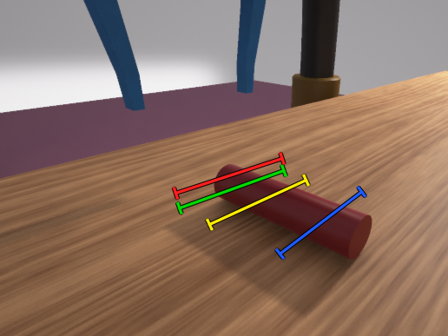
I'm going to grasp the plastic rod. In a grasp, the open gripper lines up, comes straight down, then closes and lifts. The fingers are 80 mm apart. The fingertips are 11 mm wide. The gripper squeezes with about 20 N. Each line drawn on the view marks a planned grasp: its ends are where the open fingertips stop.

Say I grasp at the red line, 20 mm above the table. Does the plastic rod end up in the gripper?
No.
